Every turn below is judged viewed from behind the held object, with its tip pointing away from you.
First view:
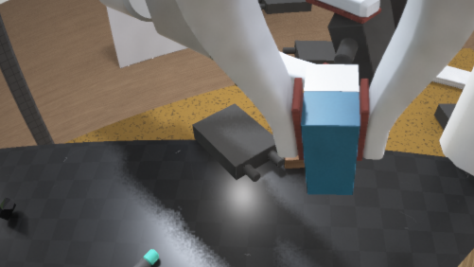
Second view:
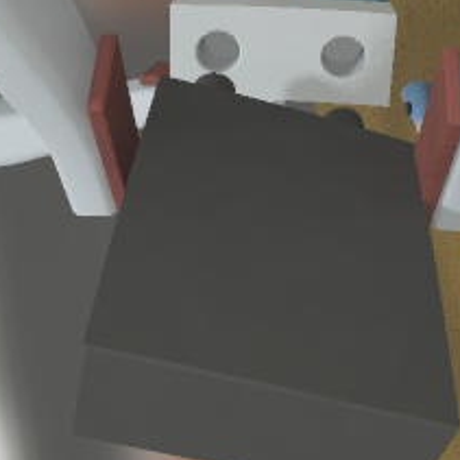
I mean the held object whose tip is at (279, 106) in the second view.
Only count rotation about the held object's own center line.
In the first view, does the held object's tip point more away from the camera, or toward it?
toward

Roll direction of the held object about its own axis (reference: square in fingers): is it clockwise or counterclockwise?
clockwise
